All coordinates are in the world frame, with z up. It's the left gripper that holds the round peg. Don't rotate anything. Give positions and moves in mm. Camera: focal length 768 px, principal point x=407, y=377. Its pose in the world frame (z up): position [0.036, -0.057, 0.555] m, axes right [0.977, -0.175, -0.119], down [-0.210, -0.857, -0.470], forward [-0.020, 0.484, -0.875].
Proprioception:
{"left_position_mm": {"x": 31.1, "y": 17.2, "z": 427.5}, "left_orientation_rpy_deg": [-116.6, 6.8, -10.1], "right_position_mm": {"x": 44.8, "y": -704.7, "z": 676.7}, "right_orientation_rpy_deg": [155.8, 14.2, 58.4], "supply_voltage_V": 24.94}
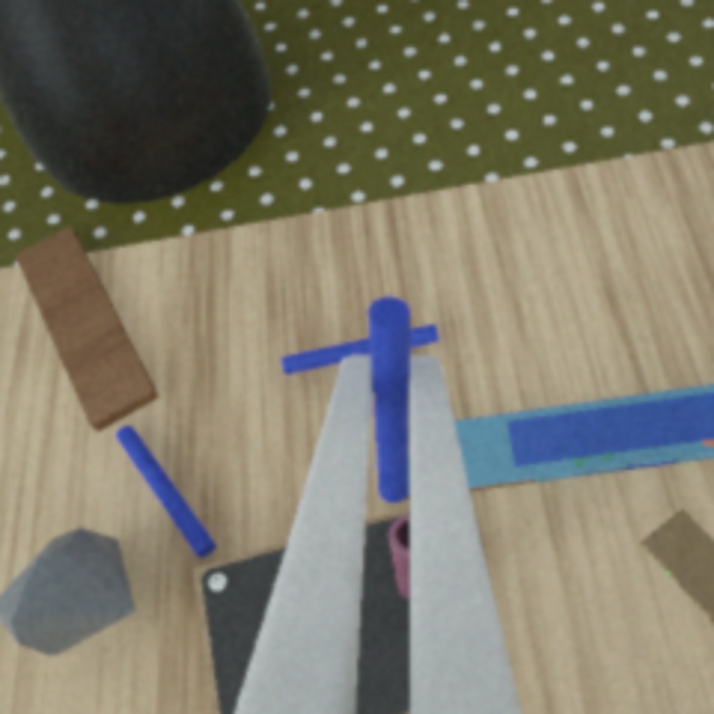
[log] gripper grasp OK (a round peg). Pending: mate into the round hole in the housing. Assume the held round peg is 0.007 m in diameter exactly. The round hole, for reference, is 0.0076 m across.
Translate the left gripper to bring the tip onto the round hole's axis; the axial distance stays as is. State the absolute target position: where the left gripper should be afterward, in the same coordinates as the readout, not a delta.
{"x": 33.6, "y": 15.6, "z": 427.3}
